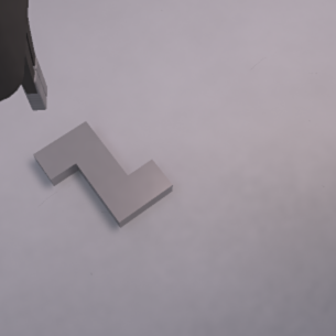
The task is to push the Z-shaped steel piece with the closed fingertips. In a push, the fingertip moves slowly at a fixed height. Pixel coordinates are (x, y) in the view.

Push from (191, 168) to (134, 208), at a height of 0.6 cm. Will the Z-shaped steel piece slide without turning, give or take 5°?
No.
